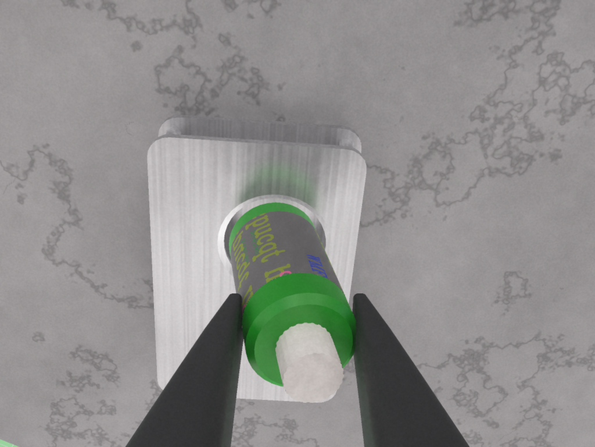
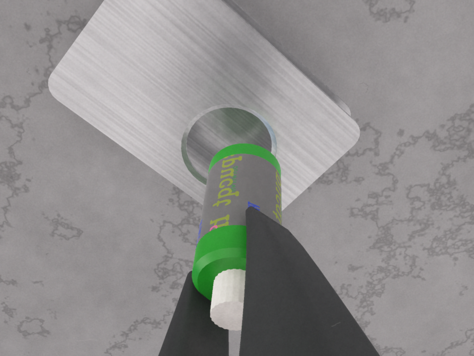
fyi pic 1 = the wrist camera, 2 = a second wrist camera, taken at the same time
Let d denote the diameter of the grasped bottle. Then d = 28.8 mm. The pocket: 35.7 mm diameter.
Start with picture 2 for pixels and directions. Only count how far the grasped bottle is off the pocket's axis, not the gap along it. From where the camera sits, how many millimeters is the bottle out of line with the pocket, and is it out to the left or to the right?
6 mm, to the right
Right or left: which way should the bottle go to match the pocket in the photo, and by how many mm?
Left, 6 mm
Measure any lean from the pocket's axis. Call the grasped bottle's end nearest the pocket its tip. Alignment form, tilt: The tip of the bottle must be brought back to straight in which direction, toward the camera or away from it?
The tip must be brought back 10° away from the camera.
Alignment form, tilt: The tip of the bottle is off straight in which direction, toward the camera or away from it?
The tip is off straight by 10° toward the camera.
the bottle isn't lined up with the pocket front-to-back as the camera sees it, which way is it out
back, away from the camera
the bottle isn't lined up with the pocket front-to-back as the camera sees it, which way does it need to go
forward, toward the camera
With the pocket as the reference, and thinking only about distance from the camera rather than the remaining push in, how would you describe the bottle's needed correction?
Closer to the camera
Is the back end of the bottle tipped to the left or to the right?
left
